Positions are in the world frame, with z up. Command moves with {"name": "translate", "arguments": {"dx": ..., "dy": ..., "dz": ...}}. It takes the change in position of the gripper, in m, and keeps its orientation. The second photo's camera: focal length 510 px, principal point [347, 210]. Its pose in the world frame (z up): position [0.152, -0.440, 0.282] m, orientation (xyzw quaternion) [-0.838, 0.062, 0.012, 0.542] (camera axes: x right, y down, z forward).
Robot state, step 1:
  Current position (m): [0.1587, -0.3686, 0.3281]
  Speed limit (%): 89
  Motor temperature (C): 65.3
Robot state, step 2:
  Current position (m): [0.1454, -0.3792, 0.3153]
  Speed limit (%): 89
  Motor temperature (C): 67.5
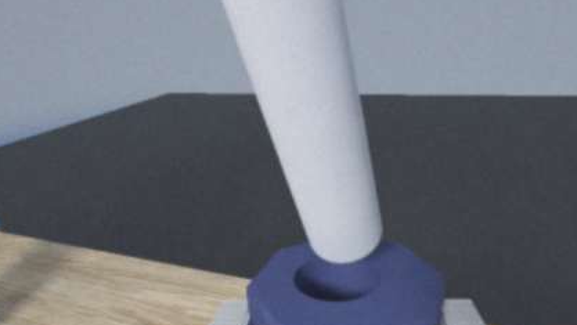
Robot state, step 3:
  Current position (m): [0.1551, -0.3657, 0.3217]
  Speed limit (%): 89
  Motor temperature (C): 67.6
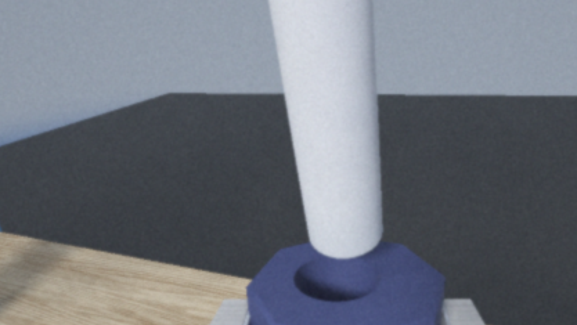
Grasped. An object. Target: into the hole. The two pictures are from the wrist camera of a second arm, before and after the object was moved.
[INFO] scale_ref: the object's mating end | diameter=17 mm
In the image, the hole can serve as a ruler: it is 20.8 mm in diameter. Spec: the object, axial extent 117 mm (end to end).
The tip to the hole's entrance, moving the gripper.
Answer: {"name": "translate", "arguments": {"dx": -0.0032, "dy": -0.0010, "dz": -0.0106}}
